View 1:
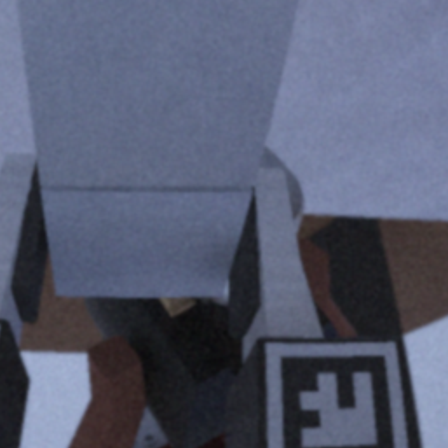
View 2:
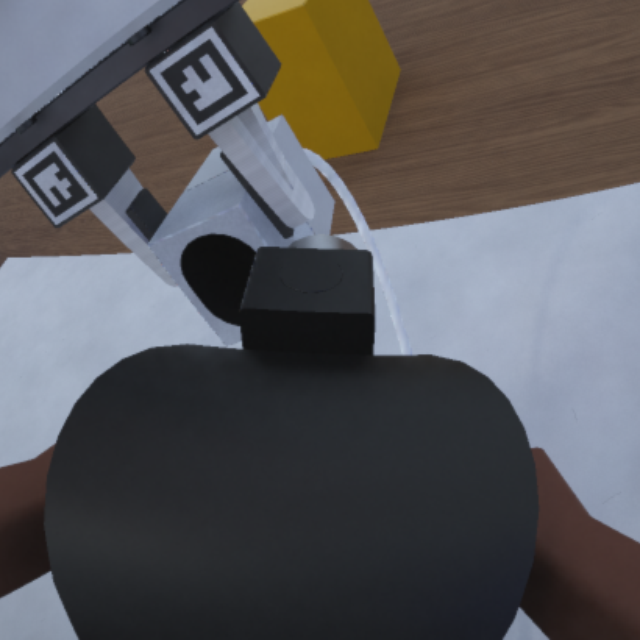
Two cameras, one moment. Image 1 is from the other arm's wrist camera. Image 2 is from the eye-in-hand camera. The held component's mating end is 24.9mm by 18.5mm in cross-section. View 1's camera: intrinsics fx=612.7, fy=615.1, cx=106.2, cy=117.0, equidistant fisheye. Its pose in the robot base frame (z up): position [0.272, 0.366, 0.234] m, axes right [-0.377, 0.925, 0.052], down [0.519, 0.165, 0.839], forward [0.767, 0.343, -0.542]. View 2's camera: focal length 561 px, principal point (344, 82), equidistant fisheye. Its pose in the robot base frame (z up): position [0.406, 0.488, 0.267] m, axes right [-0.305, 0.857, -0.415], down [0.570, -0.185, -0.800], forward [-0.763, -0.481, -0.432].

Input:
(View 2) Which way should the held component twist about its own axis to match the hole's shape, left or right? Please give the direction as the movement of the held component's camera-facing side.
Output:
Left
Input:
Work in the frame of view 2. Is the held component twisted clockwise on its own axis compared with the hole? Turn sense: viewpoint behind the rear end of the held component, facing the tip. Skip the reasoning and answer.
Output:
Yes
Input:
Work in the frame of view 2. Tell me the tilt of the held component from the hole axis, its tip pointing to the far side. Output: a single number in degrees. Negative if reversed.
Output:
+1
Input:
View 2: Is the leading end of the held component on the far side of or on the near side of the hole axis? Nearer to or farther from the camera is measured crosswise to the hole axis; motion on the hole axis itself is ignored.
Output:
Near side
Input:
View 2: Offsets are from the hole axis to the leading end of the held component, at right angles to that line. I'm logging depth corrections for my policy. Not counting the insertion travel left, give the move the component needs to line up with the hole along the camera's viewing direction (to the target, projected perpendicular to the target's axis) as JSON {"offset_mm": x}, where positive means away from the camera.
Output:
{"offset_mm": 6.9}
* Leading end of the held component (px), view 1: (241, 179)
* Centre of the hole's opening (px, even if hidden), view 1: (138, 214)
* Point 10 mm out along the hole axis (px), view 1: (136, 248)
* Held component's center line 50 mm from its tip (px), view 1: (213, 312)
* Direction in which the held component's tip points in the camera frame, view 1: [-0.04, -0.70, -0.71]
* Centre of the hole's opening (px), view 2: (231, 283)
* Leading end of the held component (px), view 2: (322, 283)
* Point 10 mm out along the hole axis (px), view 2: (220, 312)
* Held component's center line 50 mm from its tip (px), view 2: (304, 488)
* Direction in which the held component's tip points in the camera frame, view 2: [0.02, -0.27, 0.96]
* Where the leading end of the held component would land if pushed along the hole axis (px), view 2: (322, 281)
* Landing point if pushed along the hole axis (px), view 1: (242, 177)
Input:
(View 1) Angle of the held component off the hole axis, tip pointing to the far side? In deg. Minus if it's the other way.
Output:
-1
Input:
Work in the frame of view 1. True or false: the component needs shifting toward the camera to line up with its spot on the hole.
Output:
True
